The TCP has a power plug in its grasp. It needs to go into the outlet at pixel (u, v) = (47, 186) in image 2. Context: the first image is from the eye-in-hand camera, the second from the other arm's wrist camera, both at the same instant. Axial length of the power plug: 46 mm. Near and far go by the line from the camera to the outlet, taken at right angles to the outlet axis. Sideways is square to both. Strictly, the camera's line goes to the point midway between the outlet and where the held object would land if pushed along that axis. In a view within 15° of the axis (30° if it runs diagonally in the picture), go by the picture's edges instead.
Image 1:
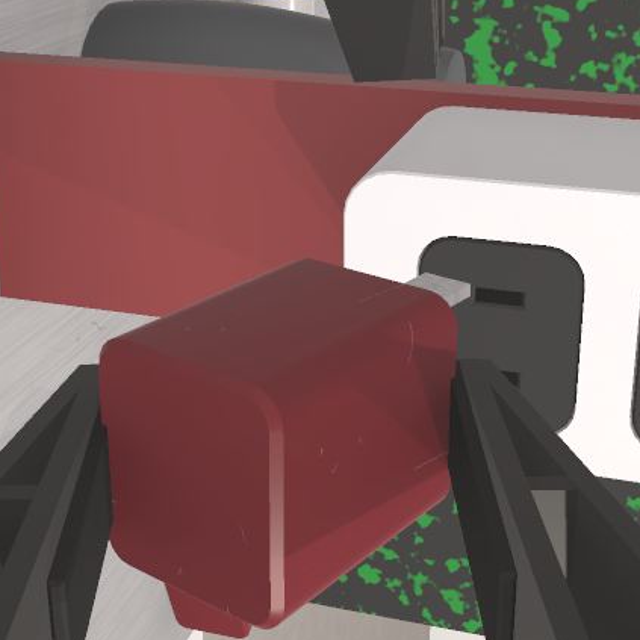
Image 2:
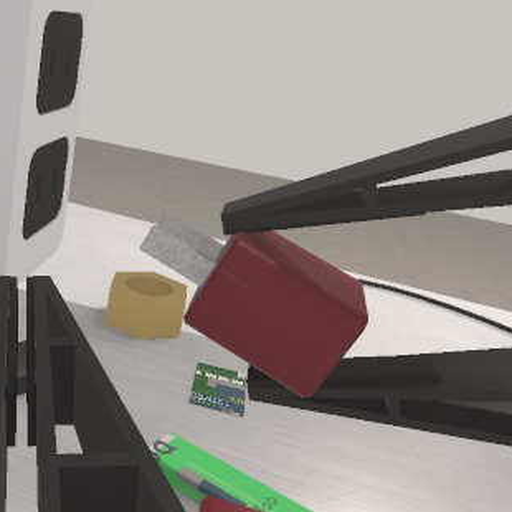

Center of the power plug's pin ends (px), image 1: [447, 332]
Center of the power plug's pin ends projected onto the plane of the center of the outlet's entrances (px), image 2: [26, 202]
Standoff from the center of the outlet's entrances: 31 mm
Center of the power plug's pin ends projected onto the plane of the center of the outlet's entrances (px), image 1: [494, 246]
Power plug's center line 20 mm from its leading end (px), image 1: [348, 389]
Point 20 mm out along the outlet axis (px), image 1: [468, 397]
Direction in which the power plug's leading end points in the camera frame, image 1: [0.60, -0.26, 0.75]
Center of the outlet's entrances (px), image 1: [496, 338]
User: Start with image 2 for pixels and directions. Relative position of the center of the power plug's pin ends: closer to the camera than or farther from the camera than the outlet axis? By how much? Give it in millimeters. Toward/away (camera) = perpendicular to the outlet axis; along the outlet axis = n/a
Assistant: 13 mm closer
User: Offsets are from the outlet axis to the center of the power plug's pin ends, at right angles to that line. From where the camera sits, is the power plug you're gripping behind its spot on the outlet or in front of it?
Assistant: In front
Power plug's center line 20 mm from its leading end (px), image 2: [229, 275]
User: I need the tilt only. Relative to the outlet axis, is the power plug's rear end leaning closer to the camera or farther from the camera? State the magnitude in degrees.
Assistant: 5° farther
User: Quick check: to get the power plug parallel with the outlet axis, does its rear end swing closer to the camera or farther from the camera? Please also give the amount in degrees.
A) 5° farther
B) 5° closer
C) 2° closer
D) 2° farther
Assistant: B
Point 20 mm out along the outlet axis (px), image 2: [120, 201]
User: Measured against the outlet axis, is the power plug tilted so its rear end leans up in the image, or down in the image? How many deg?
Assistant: 19° down
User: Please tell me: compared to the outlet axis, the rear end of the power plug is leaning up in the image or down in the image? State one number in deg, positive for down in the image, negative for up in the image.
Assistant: 19
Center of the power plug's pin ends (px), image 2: [152, 229]
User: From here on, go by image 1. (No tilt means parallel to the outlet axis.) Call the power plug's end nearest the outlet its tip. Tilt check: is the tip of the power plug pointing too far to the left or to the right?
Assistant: right
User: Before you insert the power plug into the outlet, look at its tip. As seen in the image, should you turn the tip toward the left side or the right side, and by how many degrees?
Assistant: The left side, 19 degrees
